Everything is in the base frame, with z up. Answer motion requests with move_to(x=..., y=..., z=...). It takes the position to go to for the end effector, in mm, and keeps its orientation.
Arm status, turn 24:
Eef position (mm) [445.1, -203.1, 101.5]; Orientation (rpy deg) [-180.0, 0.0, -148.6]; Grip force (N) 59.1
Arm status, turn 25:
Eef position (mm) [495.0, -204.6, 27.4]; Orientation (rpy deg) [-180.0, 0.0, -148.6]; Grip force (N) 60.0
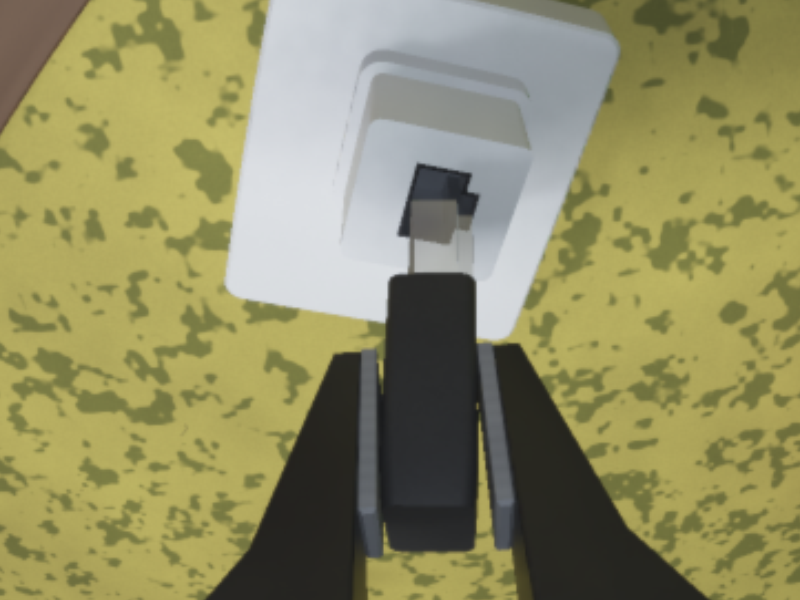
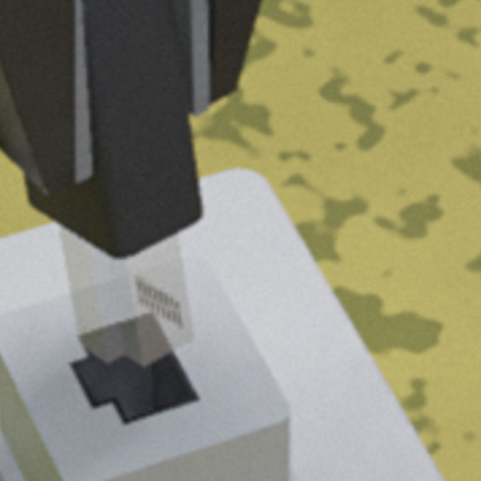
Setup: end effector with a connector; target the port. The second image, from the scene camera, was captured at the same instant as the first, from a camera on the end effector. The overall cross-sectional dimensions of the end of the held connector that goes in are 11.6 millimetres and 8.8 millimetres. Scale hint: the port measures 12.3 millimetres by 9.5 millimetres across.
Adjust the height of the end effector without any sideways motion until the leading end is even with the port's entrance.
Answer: move_to(x=495.0, y=-204.6, z=21.9)
